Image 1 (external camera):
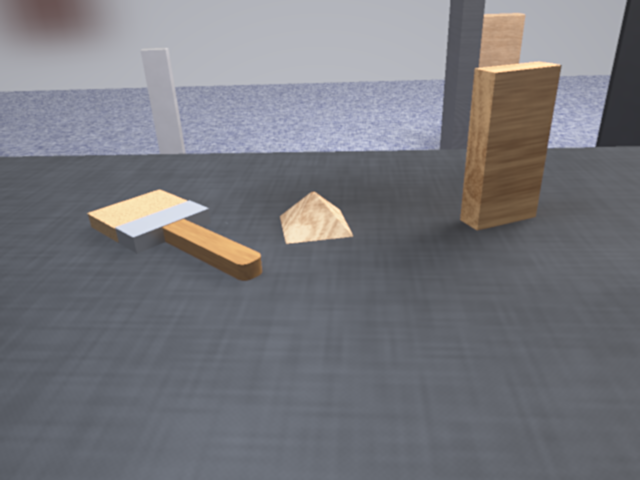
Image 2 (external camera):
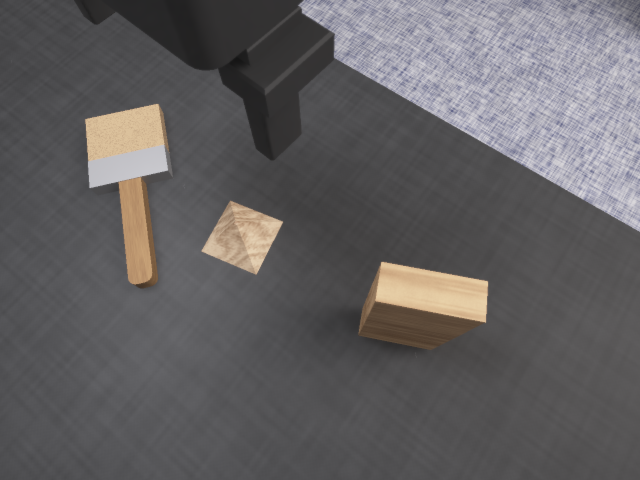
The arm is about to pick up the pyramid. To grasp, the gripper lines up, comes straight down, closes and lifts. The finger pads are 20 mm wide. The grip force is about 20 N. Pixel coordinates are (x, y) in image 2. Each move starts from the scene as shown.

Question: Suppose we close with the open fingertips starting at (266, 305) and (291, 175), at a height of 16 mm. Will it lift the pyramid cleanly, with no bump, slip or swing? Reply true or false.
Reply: false

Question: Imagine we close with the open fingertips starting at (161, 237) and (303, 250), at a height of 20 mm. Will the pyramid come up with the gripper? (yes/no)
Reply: no
